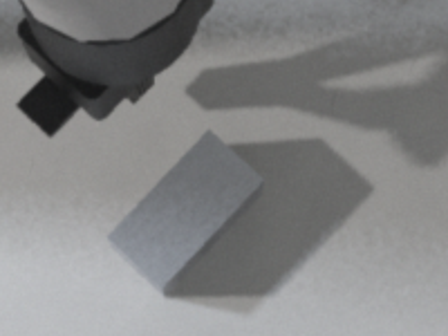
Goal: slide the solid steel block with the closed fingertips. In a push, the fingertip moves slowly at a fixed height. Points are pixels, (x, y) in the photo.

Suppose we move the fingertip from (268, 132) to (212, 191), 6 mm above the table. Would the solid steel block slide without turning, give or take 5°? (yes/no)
yes
